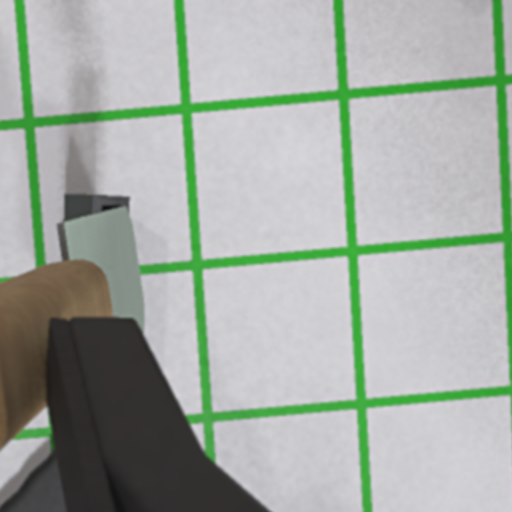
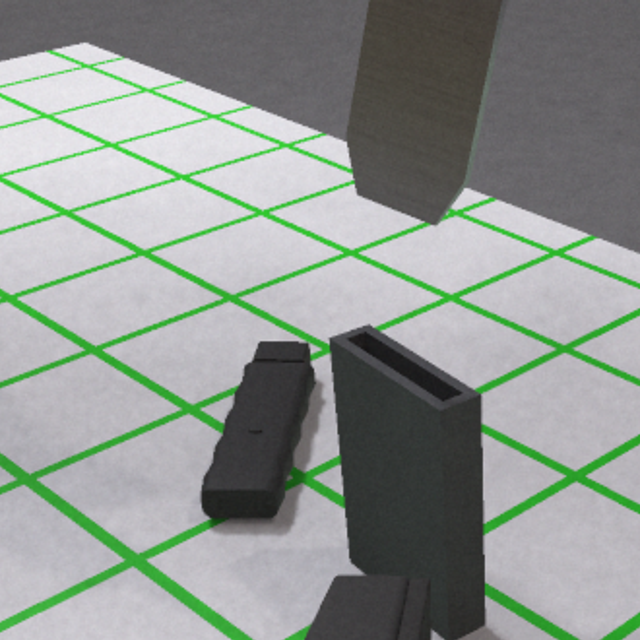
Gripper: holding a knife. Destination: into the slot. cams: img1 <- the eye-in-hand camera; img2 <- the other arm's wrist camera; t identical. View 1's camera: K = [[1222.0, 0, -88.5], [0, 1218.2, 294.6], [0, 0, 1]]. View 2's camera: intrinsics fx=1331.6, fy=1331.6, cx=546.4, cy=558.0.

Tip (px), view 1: (137, 266)
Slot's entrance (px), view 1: (109, 267)
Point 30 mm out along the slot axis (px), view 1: (133, 277)
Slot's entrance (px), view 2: (402, 365)
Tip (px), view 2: (396, 210)
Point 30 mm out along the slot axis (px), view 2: (392, 197)
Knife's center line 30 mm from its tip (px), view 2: (434, 10)
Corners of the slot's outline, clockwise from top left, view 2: (345, 338), (365, 331), (463, 393), (442, 401)
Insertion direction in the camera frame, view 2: [-0.01, 0.80, 0.60]
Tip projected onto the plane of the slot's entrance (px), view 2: (405, 371)
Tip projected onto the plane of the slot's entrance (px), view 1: (113, 258)
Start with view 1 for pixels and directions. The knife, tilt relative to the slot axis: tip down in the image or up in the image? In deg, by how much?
Up, 1.1°
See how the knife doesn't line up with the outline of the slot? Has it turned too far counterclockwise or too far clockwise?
counterclockwise
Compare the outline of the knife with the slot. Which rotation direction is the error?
Counterclockwise
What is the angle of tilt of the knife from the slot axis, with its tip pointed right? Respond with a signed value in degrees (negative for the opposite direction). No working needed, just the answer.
18.1
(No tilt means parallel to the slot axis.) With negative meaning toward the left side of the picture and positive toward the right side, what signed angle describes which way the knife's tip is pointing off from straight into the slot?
+18.1°
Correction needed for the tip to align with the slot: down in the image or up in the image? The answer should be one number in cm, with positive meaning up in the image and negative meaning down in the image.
-0.22
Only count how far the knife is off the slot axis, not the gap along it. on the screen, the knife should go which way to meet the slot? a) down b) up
a
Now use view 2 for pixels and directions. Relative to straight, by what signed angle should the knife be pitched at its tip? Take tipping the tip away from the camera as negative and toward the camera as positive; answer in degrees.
-11.6°
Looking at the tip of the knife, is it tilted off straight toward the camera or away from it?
Toward
